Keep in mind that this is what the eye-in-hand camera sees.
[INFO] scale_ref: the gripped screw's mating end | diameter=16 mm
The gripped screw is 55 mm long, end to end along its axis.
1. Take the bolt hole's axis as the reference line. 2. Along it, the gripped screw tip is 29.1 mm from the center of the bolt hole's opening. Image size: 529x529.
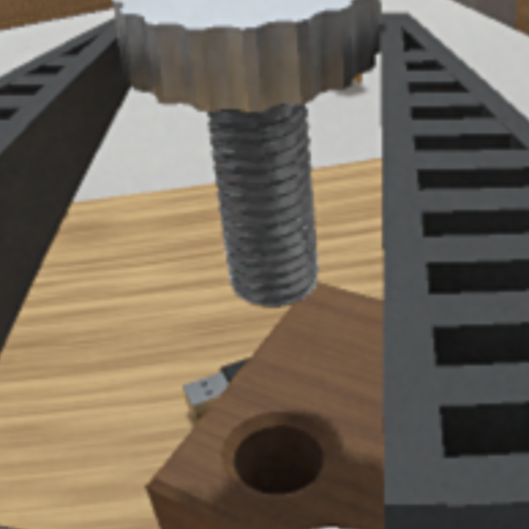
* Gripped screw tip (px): [274, 280]
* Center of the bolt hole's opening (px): [277, 452]
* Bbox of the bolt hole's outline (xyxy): [232, 419, 323, 488]
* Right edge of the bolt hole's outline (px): [323, 448]
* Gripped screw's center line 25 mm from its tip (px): [261, 160]
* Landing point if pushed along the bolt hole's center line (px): [284, 390]
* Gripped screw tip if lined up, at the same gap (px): [264, 344]

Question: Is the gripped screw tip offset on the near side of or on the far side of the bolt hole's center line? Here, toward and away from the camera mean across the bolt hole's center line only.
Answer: Far side

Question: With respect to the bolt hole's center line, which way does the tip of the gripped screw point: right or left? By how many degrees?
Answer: 1° right
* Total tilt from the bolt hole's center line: 1°
